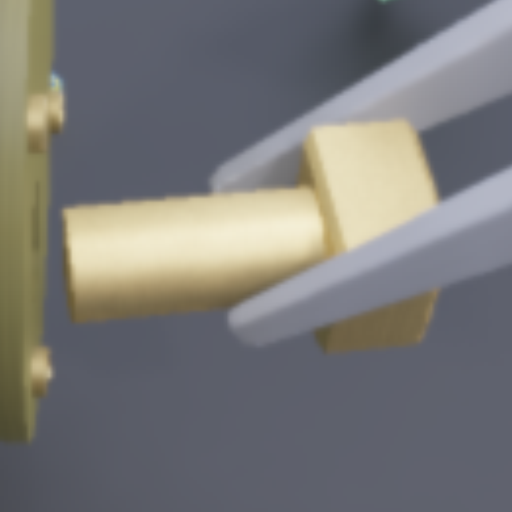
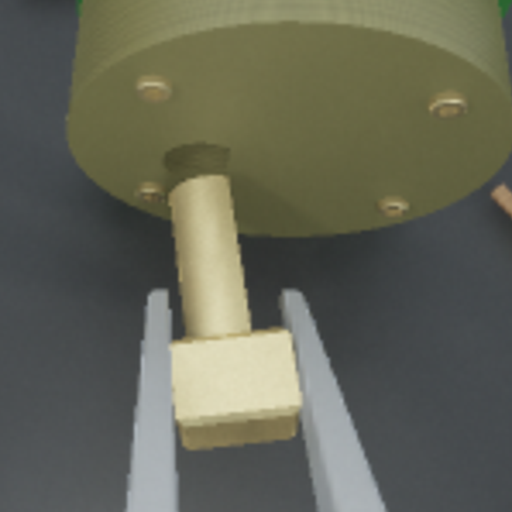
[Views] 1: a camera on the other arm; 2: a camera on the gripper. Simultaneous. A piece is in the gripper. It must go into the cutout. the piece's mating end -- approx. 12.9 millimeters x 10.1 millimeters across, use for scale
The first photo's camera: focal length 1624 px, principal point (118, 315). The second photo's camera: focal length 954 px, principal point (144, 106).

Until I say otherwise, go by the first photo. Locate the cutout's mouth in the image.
(35, 241)
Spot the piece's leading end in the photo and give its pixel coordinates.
(67, 265)
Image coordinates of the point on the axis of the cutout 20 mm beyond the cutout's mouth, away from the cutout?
(221, 246)
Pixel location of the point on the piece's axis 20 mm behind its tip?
(245, 248)
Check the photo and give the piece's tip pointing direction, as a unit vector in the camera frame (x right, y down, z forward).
[-0.99, 0.09, -0.11]
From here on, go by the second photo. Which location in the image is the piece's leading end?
(207, 193)
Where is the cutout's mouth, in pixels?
(202, 162)
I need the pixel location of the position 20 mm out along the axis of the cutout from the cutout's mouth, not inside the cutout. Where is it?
(198, 274)
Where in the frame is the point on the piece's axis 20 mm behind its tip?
(222, 304)
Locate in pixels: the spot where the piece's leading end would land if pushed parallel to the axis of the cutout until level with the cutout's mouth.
(207, 175)
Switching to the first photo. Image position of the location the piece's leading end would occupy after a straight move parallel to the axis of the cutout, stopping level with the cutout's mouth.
(36, 264)
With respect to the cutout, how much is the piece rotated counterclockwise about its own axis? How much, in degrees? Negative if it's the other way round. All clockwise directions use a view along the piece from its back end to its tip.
5
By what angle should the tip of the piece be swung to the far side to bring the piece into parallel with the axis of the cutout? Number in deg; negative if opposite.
6
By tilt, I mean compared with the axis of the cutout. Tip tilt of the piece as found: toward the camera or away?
As found, the tip is tilted 6° toward the camera.
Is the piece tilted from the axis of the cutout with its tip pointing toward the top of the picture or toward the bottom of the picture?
down
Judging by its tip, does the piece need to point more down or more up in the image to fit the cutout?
up
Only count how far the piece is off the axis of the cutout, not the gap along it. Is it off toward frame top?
No
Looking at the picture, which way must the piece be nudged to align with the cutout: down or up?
Up
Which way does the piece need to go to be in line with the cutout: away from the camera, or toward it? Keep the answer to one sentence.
It needs to go toward the camera.
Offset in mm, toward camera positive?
-4.2 mm
